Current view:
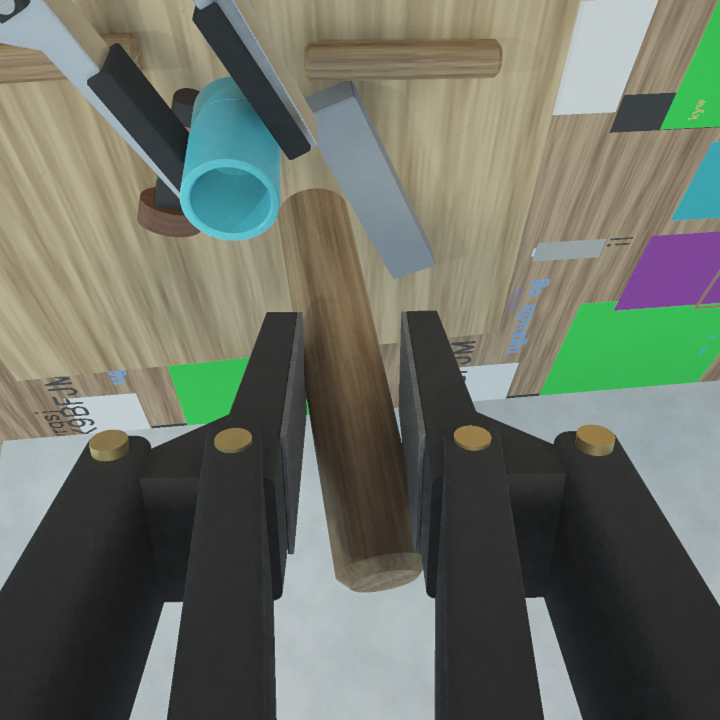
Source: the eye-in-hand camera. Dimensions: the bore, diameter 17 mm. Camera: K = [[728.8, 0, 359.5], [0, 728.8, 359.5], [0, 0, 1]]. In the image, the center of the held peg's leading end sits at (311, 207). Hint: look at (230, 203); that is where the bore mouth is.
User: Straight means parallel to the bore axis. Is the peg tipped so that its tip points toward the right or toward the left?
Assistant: Its tip points toward the left.

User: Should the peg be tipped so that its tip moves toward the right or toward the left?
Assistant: Its tip should move toward the right.

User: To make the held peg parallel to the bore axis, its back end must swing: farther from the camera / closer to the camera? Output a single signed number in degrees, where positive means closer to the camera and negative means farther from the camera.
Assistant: 8
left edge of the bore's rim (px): (189, 201)
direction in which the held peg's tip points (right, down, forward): [-0.18, -0.84, 0.52]
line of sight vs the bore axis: 37 degrees
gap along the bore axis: 2 mm
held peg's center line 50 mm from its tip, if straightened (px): (318, 393)
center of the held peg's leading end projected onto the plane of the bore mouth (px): (311, 201)
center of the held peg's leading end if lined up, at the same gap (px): (230, 208)
